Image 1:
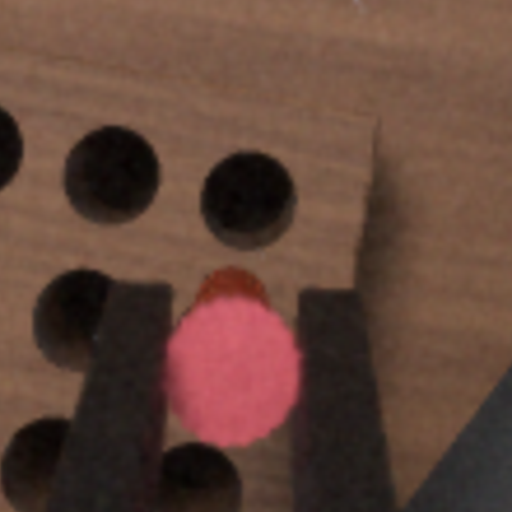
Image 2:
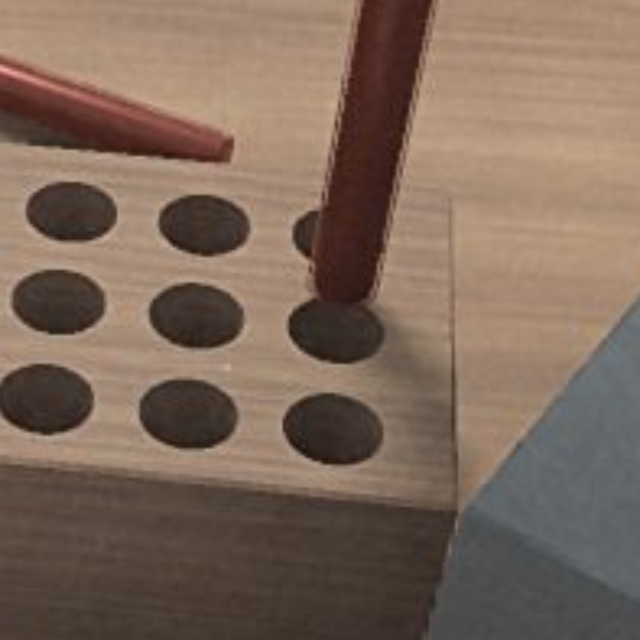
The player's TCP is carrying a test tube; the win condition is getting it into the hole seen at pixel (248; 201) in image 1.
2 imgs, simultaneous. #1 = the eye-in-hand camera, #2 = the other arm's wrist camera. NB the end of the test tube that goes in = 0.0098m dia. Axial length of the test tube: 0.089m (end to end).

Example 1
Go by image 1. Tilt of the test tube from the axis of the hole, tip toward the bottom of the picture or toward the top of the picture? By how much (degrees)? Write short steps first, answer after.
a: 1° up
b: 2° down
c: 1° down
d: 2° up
Tip at (231, 303)
50 mm back along its center line: (231, 335)
If it were straight, that would be at (231, 350)
The difference has a component of 15.2 px toward the top of the picture
At about 9.75 px/mm, that's 15.2 / 9.75 = 1.6 mm
Its tail end leans asin(1.6 / 50) = 2° that way, so its tip points toward the bottom of the picture
=> b
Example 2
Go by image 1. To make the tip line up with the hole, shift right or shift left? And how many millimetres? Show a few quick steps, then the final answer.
Tip at (231, 303), hole at (248, 201)
Gap along the axis ≈ 2.1 mm
Pushed straight in, it lands at (231, 302)
Its miss has a component of 15.4 px left
Scale that way ≈ 7.34 px/mm
Offset = 15.4 / 7.34 = 2.1 mm
=> right, 2.1 mm
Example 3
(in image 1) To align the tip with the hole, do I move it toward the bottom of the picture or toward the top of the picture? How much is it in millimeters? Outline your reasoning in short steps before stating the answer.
Tip at (231, 303), hole at (248, 201)
Gap along the axis ≈ 2.1 mm
Pushed straight in, it lands at (231, 302)
Its miss has a component of 101.3 px toward the bottom of the picture
Scale that way ≈ 7.66 px/mm
Offset = 101.3 / 7.66 = 13.2 mm
=> up, 13.2 mm
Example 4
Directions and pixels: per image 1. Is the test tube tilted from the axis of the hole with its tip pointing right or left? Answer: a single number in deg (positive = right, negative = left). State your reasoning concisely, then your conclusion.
Tip at (231, 303)
50 mm back along its center line: (231, 335)
If it were straight, that would be at (231, 350)
The difference has a component of 0.4 px right
At about 9.25 px/mm, that's 0.4 / 9.25 = 0.0 mm
Its tail end leans asin(0.0 / 50) = 0° that way
=> 0
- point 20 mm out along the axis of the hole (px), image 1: (249, 208)
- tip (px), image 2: (341, 291)
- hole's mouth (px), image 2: (338, 238)
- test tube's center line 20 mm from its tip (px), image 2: (363, 175)
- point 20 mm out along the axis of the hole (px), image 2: (360, 126)
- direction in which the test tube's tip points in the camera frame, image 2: [-0.01, 0.68, 0.73]
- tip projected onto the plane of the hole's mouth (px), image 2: (339, 302)
